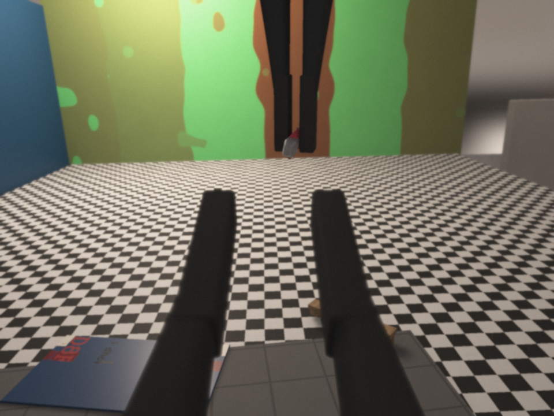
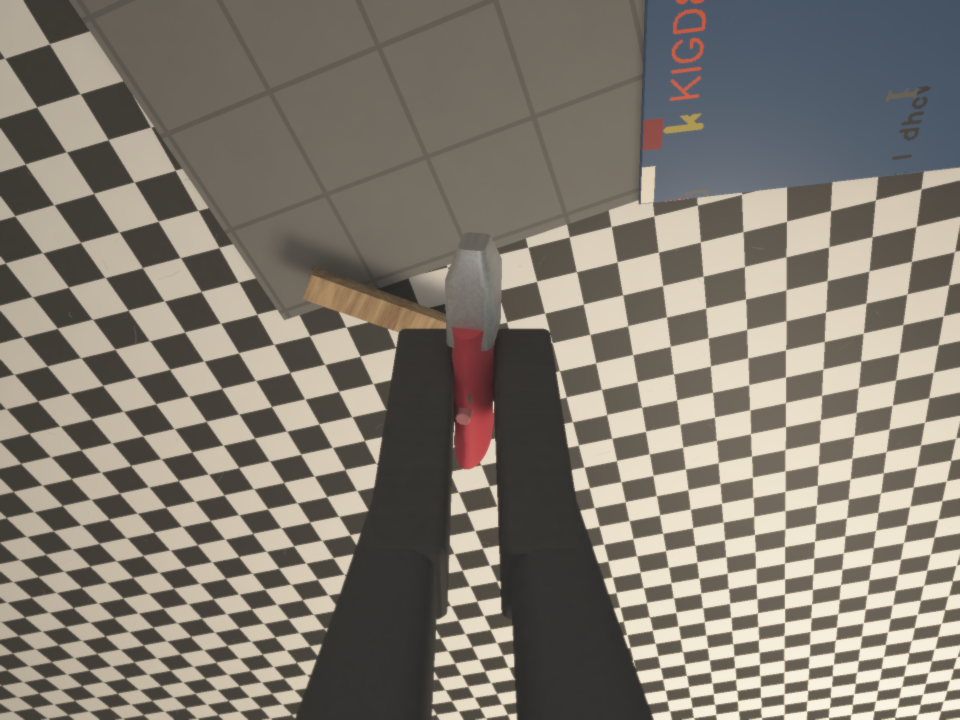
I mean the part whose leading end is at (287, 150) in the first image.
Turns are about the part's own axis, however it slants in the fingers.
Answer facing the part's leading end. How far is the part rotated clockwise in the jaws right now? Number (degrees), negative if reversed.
11
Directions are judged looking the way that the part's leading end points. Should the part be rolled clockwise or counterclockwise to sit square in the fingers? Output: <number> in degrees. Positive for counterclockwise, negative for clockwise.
-11
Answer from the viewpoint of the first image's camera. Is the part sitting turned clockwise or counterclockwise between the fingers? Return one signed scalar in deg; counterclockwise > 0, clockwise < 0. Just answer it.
-11
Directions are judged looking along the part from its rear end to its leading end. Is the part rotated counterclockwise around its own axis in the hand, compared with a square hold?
yes
